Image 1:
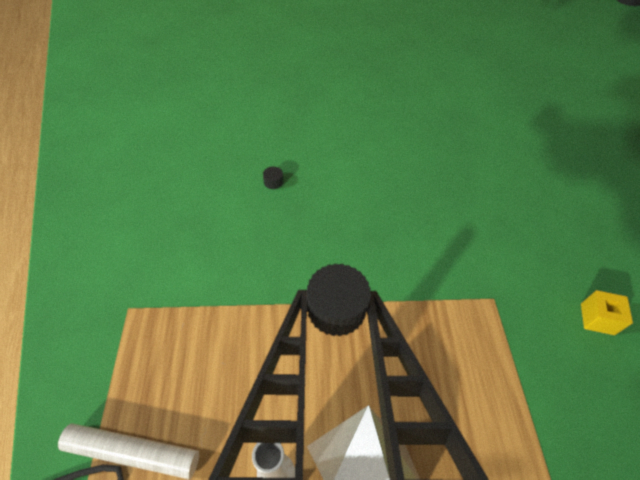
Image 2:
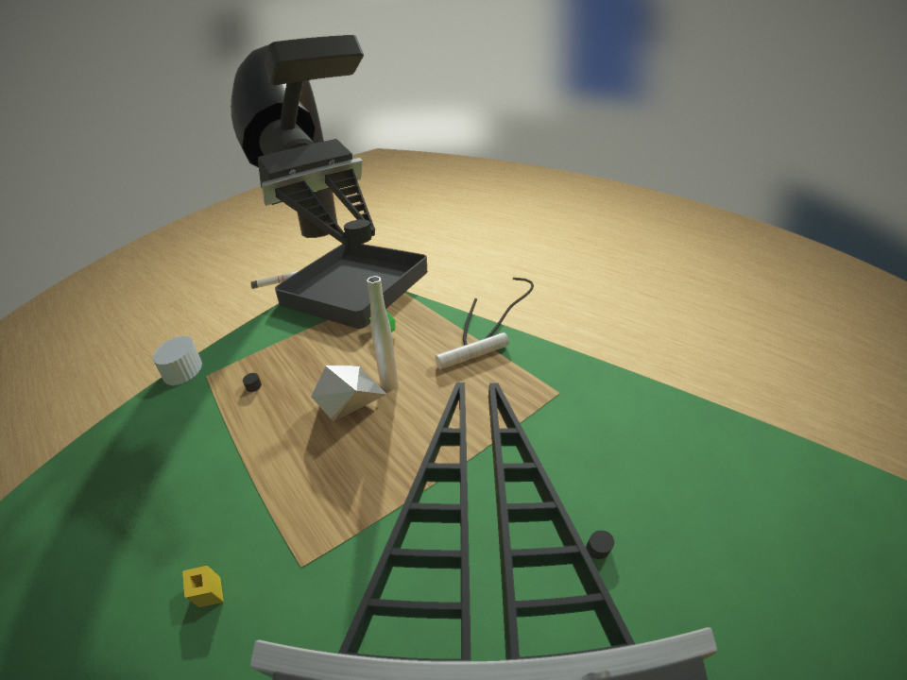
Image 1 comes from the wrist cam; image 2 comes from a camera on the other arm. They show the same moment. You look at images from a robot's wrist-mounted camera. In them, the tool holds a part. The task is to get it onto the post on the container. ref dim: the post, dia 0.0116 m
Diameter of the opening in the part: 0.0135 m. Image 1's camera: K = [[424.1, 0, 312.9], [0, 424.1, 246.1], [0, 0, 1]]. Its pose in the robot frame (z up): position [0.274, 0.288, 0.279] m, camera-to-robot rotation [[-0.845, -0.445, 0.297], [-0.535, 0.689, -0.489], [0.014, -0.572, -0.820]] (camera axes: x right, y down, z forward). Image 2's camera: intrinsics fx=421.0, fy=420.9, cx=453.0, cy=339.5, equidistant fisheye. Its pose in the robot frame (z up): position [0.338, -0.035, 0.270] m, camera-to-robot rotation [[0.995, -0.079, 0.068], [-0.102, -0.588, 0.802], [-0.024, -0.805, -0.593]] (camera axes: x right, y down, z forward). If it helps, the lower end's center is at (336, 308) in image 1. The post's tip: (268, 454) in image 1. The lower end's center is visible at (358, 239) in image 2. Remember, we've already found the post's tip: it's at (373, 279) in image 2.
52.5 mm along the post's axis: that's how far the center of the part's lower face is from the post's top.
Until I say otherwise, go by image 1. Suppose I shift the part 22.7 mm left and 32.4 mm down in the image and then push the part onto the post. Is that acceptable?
Yes. It's already straight, so go ahead.
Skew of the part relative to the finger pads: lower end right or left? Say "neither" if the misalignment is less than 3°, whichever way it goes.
neither
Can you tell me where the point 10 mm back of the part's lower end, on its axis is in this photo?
(338, 292)
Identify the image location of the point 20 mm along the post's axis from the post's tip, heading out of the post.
(263, 444)
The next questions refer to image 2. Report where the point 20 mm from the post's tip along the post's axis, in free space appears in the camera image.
(370, 257)
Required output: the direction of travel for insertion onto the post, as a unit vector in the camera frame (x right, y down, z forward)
[0.02, 0.80, 0.59]
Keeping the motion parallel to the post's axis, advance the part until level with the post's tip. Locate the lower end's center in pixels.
(368, 304)
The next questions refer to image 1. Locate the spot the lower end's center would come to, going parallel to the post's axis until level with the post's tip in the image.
(329, 367)
